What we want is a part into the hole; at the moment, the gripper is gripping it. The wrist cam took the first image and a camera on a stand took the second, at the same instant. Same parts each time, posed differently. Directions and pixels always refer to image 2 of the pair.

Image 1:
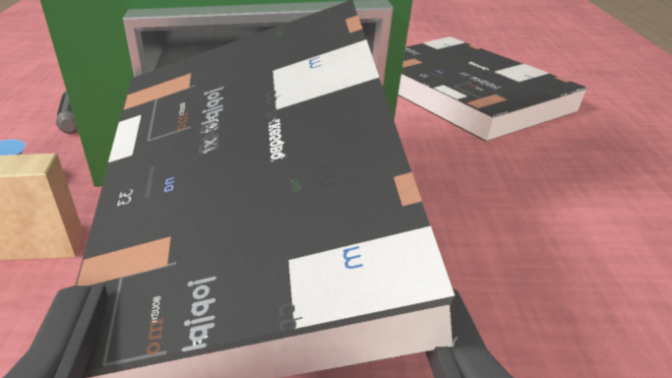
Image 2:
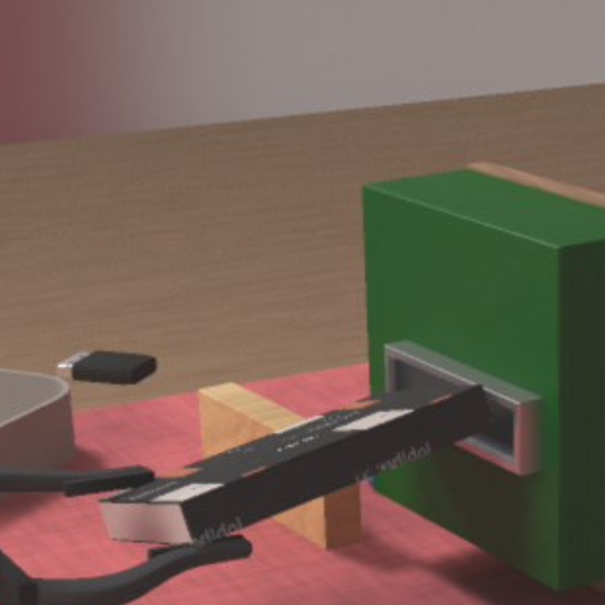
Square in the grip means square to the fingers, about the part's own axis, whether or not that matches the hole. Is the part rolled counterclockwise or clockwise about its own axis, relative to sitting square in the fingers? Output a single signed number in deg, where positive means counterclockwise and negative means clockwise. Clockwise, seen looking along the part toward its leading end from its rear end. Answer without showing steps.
19
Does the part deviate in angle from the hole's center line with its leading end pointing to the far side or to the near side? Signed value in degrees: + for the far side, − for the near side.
-2
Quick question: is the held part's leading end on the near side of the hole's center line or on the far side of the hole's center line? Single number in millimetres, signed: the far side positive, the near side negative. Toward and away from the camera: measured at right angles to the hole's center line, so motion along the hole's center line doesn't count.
5.0
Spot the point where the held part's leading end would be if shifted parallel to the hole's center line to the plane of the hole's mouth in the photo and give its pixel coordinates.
(441,407)
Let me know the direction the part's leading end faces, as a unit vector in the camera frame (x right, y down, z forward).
[0.81, -0.36, 0.46]

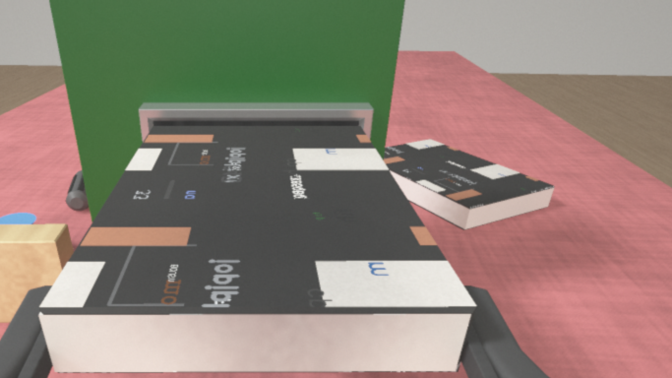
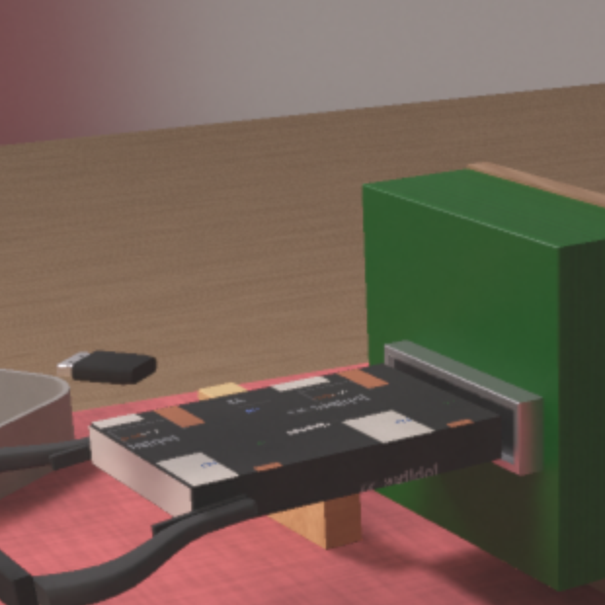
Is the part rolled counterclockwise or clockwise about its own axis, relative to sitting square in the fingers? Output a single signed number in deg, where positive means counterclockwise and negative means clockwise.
0
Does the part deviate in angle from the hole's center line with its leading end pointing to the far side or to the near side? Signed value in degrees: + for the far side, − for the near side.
0
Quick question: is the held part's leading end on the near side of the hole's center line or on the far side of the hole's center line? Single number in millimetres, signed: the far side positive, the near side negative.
-0.4
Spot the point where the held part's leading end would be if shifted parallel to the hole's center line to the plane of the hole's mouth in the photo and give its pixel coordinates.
(449,407)
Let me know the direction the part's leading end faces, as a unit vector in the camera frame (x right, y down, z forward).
[0.82, -0.23, 0.52]

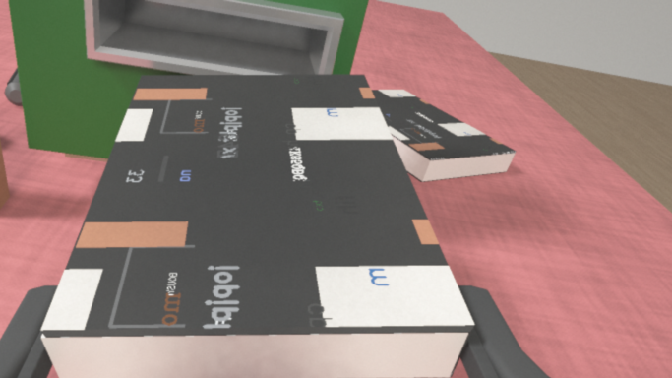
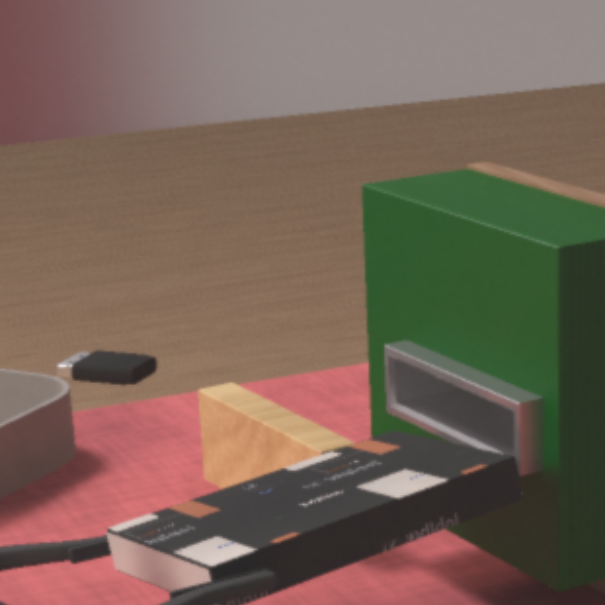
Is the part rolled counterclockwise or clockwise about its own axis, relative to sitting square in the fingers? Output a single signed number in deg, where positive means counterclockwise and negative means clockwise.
0
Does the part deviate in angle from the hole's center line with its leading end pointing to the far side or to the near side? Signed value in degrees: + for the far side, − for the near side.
0
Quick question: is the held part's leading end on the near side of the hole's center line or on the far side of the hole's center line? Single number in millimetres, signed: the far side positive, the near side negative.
-9.3
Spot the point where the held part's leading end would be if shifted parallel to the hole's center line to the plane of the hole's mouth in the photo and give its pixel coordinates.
(475,458)
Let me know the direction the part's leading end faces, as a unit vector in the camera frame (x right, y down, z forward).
[0.80, -0.32, 0.50]
